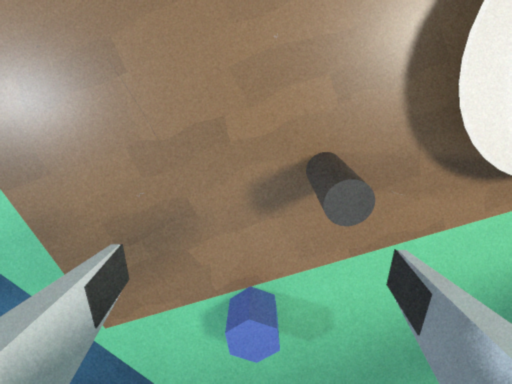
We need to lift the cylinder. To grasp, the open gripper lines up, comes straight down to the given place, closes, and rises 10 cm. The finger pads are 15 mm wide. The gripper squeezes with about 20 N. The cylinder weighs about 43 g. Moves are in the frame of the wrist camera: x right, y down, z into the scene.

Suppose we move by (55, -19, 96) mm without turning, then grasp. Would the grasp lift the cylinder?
Yes.
